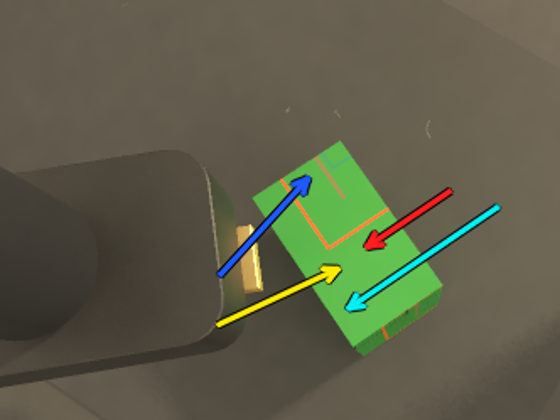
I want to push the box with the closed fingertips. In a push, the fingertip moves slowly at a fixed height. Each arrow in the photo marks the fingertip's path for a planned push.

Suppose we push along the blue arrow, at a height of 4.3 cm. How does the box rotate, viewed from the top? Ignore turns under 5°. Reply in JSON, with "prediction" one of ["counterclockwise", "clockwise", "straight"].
{"prediction": "clockwise"}
